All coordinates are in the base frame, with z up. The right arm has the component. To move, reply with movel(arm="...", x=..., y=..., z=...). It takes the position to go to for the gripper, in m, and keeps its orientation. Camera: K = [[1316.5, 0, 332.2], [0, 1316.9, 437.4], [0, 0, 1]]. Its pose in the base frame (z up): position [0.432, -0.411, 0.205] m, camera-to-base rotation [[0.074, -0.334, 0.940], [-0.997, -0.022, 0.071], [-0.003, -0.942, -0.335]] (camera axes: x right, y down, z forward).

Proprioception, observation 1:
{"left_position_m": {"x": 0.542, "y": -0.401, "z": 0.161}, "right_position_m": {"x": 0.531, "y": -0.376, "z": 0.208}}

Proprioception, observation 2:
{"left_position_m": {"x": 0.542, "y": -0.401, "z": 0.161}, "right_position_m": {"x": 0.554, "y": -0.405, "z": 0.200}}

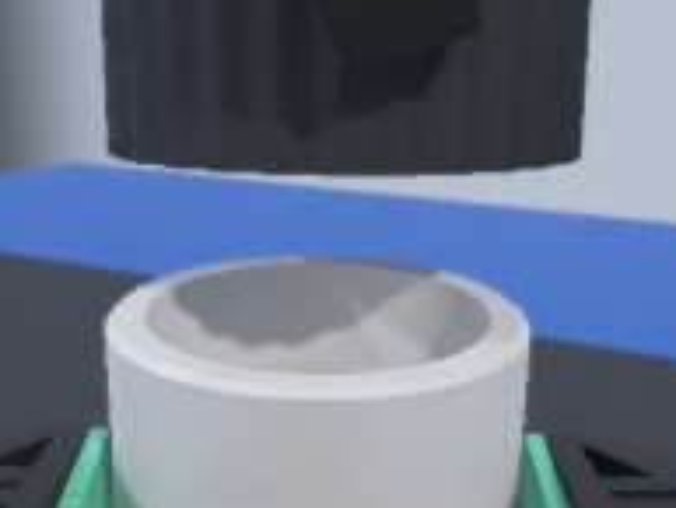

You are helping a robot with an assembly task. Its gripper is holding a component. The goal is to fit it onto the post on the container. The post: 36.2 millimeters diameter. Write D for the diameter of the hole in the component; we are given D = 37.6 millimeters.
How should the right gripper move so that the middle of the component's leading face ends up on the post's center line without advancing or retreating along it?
movel(arm="right", x=0.542, y=-0.404, z=0.199)
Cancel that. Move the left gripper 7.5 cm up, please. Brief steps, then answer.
Now at {"x": 0.542, "y": -0.401, "z": 0.161}
Move by {"x": 0.000, "y": 0.000, "z": 0.075}
x: 0.542 + 0.000 = 0.542
y: -0.401 + 0.000 = -0.401
z: 0.161 + 0.075 = 0.236
Final answer: movel(arm="left", x=0.542, y=-0.401, z=0.236)
